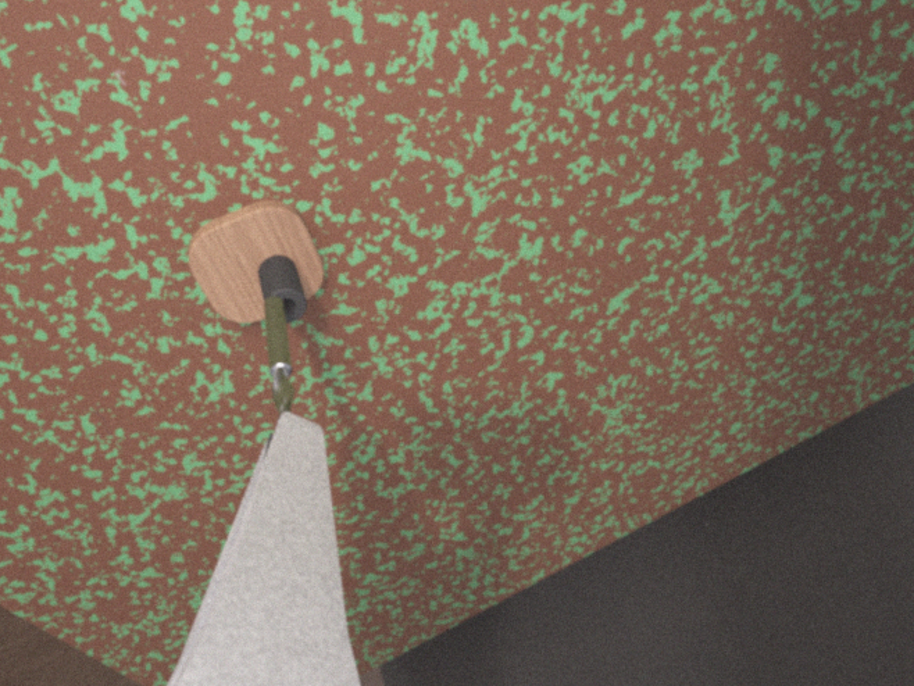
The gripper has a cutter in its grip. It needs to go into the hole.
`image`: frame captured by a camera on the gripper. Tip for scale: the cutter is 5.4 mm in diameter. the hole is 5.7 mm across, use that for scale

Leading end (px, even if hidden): (273, 302)
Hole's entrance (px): (286, 307)
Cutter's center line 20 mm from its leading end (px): (279, 355)
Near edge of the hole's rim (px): (284, 298)
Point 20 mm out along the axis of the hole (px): (297, 350)
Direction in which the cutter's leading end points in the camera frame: [-0.20, -0.65, 0.73]
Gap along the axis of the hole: 3.8 mm
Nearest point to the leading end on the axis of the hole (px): (288, 314)
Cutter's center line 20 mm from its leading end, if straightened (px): (283, 347)
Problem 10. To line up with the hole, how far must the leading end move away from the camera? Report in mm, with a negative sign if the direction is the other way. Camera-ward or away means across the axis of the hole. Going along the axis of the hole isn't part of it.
4.9
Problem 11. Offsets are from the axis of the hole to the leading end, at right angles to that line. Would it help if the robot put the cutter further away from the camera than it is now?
Yes
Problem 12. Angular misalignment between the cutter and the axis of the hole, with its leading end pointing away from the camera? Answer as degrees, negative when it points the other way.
-6
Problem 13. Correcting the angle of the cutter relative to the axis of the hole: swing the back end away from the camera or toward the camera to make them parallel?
Toward
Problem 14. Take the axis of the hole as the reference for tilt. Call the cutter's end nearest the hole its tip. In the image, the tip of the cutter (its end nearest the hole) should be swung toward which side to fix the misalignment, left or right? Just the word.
left
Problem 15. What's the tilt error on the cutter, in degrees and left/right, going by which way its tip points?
4° right
